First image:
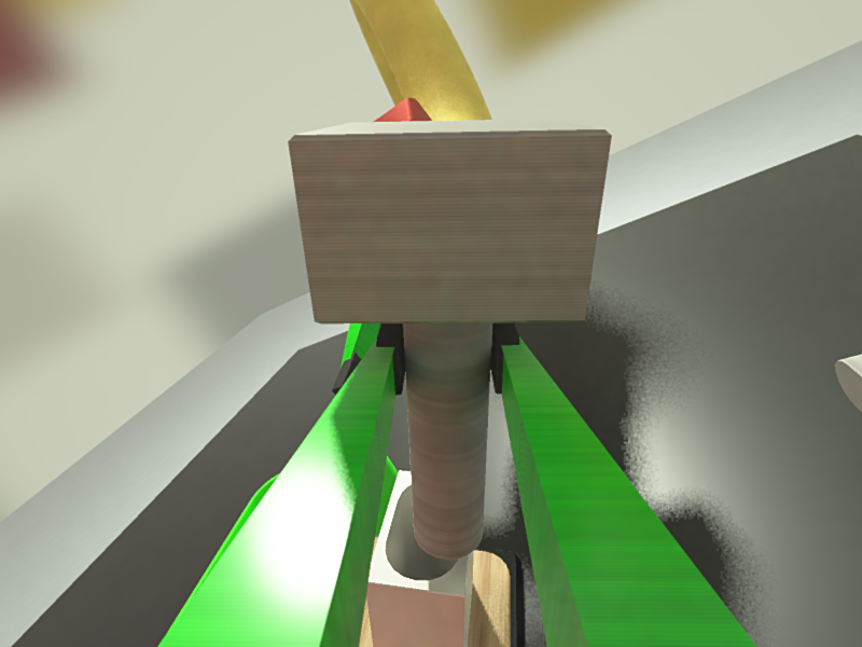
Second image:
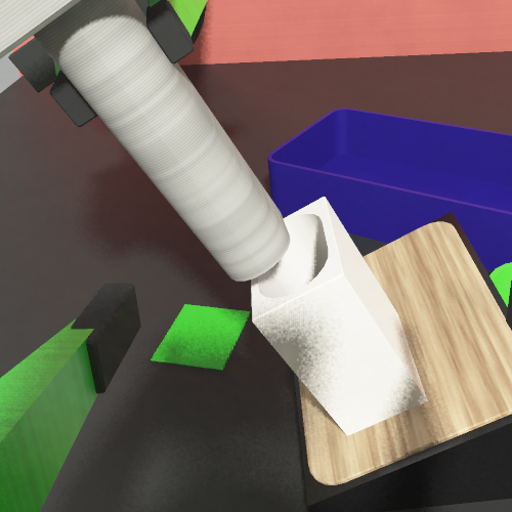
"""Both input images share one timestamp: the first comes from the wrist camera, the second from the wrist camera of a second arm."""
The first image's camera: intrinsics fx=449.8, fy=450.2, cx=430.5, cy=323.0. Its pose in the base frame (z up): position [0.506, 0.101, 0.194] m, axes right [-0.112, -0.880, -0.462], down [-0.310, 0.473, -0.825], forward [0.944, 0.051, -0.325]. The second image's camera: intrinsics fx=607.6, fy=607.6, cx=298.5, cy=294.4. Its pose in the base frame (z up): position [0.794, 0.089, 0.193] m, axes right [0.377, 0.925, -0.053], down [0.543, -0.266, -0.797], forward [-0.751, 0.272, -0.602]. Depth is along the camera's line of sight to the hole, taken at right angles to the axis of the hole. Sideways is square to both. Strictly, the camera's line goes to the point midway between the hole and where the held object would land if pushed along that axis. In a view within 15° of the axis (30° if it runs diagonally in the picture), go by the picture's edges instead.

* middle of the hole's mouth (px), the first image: [427, 523]
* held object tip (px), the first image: [448, 506]
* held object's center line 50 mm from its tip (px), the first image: [447, 385]
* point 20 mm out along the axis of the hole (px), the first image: [425, 482]
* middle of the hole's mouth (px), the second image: [290, 253]
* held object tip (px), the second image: [255, 241]
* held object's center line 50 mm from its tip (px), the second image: [158, 112]
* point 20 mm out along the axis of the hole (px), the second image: [258, 207]
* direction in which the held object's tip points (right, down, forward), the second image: [0.50, 0.67, 0.55]
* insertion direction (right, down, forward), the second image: [0.50, 0.67, 0.55]
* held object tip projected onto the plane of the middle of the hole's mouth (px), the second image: [271, 263]
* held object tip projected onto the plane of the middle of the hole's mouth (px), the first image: [448, 526]
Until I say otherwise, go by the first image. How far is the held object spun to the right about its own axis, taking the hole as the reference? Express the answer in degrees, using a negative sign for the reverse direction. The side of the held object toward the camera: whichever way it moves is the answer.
7.7
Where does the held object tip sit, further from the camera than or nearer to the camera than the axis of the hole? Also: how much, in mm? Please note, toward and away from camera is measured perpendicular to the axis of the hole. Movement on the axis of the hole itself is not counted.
nearer, 1.3 mm
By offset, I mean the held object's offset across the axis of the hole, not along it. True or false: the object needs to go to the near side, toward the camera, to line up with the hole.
False
